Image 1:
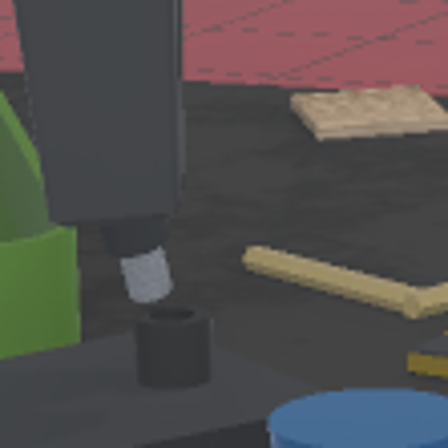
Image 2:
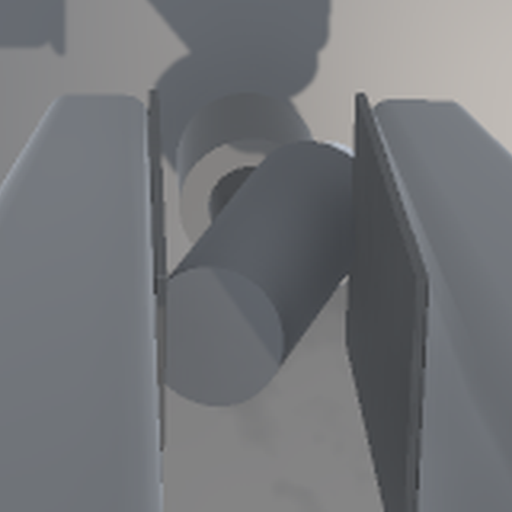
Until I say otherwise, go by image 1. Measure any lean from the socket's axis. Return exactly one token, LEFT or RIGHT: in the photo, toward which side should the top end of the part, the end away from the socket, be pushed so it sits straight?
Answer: RIGHT
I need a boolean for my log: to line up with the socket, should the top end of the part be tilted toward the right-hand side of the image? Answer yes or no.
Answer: yes
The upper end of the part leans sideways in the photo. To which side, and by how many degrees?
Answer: Left, 11°
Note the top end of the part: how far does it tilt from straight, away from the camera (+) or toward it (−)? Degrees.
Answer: -14°
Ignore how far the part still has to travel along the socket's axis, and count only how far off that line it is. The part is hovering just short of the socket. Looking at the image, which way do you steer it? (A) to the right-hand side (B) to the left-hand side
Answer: A
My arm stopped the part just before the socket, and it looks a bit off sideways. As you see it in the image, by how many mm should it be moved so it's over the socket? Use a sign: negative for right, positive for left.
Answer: -2.8 mm
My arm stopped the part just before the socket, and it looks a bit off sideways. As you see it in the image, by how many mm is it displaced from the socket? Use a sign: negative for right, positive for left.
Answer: +2.8 mm
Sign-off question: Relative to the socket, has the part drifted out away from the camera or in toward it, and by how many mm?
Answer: Out away from the camera, 5.7 mm
